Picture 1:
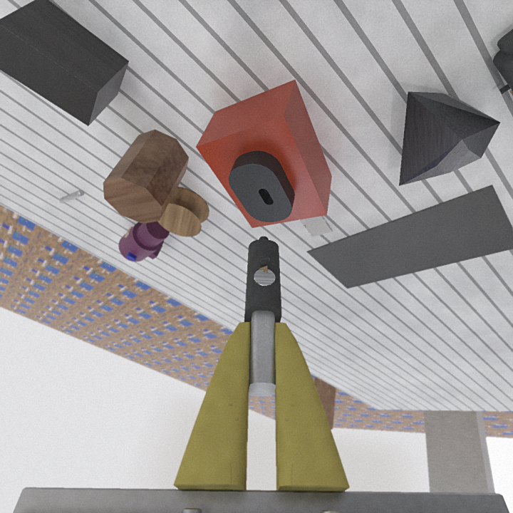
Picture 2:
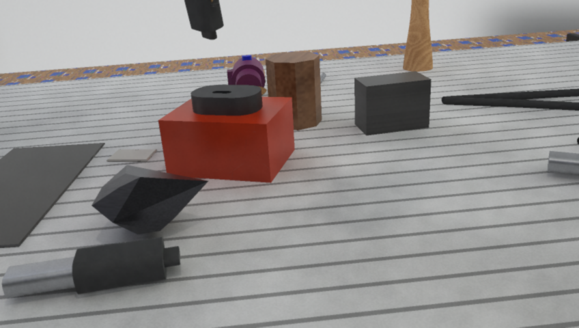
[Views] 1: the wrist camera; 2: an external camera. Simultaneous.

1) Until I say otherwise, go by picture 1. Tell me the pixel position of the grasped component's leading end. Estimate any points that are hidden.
(263, 243)
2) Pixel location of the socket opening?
(266, 196)
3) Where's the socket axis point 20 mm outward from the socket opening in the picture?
(257, 224)
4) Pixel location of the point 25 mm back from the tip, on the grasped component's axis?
(262, 287)
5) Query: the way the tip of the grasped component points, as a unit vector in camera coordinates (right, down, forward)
[0.01, -0.75, 0.66]
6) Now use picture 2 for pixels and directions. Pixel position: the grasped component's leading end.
(209, 37)
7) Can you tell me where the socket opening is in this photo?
(221, 92)
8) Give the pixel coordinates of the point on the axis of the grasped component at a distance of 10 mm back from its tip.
(205, 19)
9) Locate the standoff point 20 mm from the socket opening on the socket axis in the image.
(218, 57)
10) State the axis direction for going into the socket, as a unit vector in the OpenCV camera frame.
[0.06, 0.92, 0.39]
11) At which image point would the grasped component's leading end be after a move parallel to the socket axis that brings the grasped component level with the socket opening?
(216, 94)
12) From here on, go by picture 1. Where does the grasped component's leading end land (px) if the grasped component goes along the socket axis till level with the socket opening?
(275, 196)
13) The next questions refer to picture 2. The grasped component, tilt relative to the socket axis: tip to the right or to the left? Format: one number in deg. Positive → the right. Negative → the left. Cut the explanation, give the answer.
5.7
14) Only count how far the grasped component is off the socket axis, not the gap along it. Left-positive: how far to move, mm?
-3.3 mm
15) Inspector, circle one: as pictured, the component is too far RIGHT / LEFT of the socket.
Left
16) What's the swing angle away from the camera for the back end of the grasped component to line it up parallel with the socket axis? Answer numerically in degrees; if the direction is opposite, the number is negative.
11.4
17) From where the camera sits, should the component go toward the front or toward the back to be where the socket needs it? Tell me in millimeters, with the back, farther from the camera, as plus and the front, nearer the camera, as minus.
+4.3 mm
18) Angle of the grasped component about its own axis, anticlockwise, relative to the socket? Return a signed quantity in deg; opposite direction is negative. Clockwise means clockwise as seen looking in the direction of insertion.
-30.2
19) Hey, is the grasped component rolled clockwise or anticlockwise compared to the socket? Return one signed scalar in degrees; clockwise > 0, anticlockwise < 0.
30.2
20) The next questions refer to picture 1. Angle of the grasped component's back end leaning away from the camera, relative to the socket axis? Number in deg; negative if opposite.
-7.2
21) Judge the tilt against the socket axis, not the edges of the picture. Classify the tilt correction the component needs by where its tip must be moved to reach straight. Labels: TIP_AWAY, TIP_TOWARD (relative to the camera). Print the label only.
TIP_TOWARD
